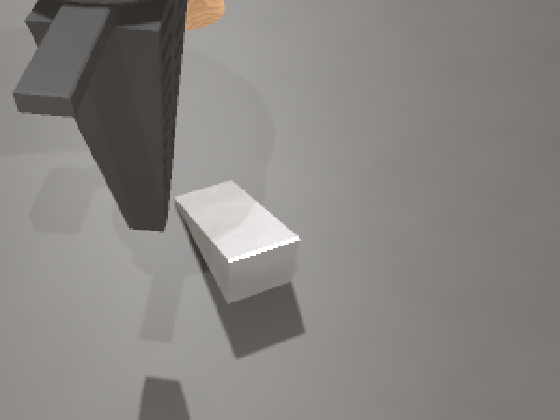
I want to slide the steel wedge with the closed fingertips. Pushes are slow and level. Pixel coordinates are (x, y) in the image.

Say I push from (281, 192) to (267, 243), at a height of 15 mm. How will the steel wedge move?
It slides, and turns clockwise by about 15° (seen from above).
